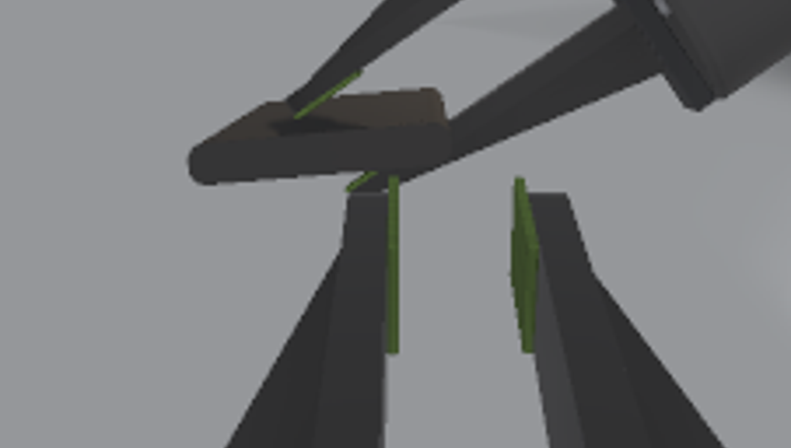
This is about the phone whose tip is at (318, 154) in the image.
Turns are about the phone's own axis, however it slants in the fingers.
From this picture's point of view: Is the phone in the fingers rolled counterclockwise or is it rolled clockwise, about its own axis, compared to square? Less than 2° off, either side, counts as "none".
clockwise
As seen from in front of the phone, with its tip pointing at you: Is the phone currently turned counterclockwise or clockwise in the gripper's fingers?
clockwise
